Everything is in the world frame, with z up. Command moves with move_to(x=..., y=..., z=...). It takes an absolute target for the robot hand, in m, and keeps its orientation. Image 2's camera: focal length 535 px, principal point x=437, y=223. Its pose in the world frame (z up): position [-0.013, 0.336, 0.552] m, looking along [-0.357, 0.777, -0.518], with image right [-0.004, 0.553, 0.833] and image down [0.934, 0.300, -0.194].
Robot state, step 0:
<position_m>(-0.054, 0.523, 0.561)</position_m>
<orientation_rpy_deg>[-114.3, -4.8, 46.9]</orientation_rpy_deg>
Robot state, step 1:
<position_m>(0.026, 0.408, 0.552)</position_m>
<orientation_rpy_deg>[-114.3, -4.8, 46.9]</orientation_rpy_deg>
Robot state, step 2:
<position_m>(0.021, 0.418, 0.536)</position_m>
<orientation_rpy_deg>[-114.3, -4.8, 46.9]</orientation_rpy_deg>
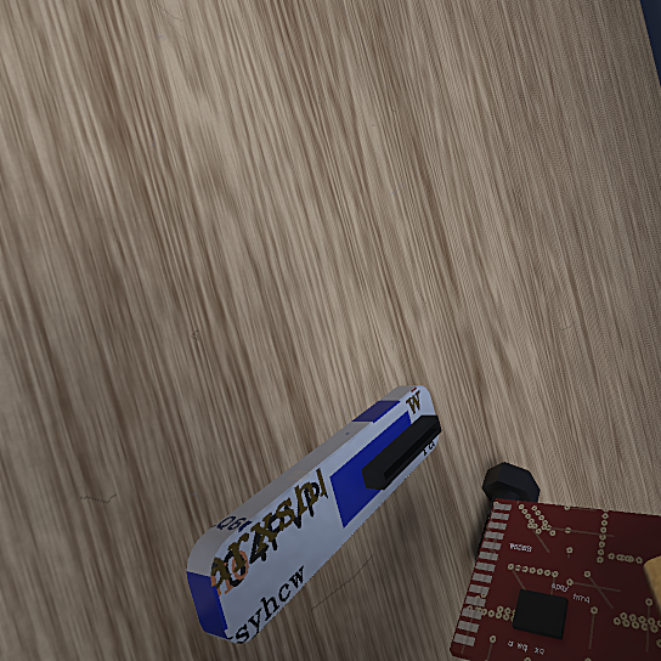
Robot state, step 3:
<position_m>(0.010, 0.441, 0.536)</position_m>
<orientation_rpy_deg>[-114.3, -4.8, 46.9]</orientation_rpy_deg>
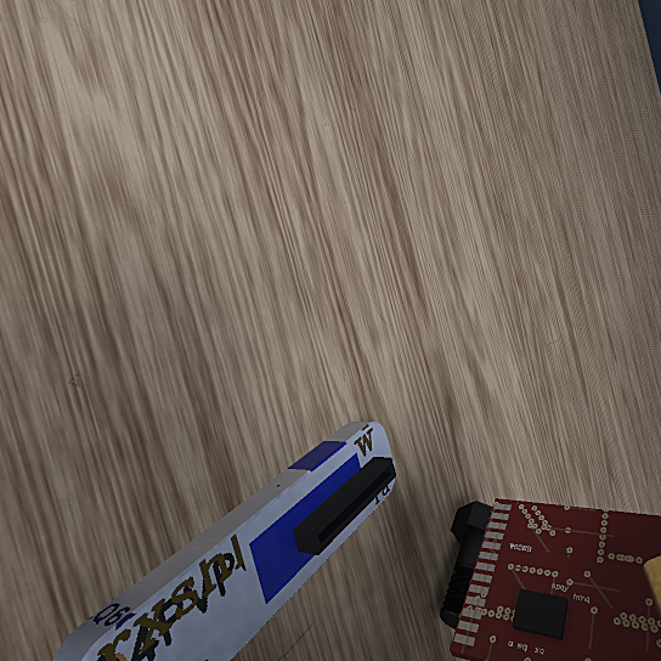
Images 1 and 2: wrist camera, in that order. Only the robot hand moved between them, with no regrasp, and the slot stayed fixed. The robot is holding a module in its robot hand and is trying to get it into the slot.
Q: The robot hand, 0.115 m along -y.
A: move_to(x=0.010, y=0.326, z=0.536)
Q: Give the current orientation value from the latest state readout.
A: [-114.3, -4.8, 46.9]
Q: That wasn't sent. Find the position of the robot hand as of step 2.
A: (0.021, 0.418, 0.536)
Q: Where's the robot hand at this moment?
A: (0.010, 0.441, 0.536)
